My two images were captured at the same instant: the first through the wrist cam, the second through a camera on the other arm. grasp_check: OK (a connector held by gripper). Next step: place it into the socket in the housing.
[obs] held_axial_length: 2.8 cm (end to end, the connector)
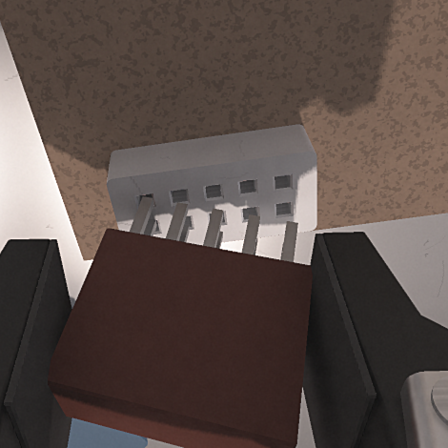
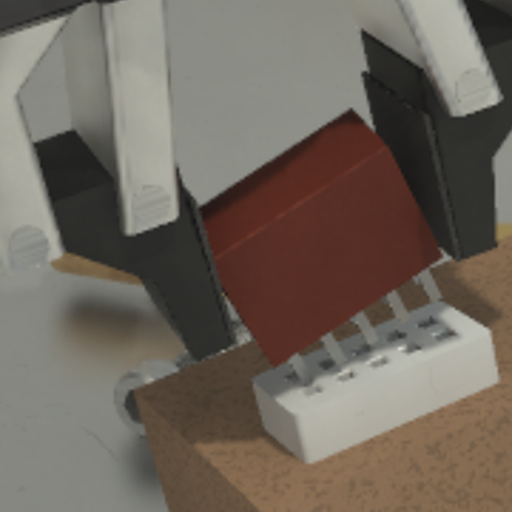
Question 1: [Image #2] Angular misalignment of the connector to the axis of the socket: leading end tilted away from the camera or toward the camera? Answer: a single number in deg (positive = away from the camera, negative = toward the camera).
17
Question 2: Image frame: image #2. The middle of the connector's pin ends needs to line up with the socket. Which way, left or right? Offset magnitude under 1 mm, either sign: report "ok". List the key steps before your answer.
Leading end at (364, 329), socket at (370, 355)
Gap along the axis ≈ 4.0 mm
Pushed straight in, it lands at (370, 355)
Its miss has a component of 0.1 px left
Scale that way ≈ 7.39 px/mm
Offset = 0.1 / 7.39 = 0.0 mm
Answer: ok
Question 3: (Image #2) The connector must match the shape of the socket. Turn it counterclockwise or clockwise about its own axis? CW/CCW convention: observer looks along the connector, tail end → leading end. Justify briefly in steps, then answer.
Across its leading end, its midline runs from (296, 373) to (431, 284)
Matched to the socket, that would run from (300, 378) to (427, 280)
So it's rolled about 7° clockwise
Answer: Counterclockwise
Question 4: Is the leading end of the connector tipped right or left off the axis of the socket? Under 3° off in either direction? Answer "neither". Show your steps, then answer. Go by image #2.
Leading end at (364, 329)
20 mm back along its center line: (305, 226)
If it were straight, that would be at (333, 193)
The difference has a component of 33.7 px left
At about 7.77 px/mm, that's 33.7 / 7.77 = 4.3 mm
Its tail end leans asin(4.3 / 20) = 12° that way, so its leading end points right
Answer: Right
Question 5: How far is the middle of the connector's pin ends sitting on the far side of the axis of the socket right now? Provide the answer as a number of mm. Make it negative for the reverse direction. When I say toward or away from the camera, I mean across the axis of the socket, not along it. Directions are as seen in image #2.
0.0
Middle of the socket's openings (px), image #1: (215, 206)
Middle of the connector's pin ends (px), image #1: (218, 223)
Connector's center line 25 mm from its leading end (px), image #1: (173, 402)
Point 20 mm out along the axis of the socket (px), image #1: (230, 313)
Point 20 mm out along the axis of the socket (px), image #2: (339, 221)
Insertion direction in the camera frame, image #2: [0.22, 0.87, 0.44]
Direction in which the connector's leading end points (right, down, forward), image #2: [0.40, 0.64, 0.66]
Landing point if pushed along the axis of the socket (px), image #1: (215, 205)
